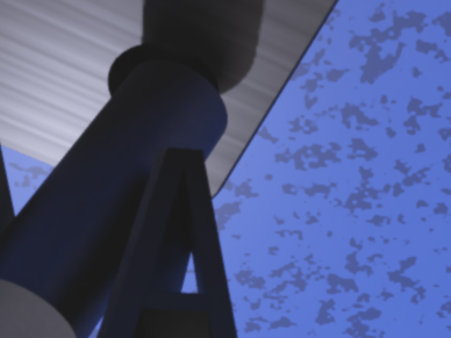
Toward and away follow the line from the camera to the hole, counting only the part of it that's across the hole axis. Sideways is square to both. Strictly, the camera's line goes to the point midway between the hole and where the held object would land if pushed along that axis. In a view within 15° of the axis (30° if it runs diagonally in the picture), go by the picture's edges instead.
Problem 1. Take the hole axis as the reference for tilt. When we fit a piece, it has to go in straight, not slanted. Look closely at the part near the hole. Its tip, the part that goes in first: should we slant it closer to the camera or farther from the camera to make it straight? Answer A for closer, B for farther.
B
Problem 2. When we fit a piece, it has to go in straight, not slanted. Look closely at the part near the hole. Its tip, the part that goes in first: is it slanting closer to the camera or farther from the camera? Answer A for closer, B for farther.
A
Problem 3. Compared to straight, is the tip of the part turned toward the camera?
Yes
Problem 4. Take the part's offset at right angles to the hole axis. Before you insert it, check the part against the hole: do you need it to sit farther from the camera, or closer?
Farther
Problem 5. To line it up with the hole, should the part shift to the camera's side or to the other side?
the other side
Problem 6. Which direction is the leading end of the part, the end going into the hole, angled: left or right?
right
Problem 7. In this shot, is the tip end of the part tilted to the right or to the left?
It's tilted to the right.
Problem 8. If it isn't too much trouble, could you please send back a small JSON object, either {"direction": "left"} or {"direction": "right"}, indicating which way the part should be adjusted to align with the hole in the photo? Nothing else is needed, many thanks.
{"direction": "left"}
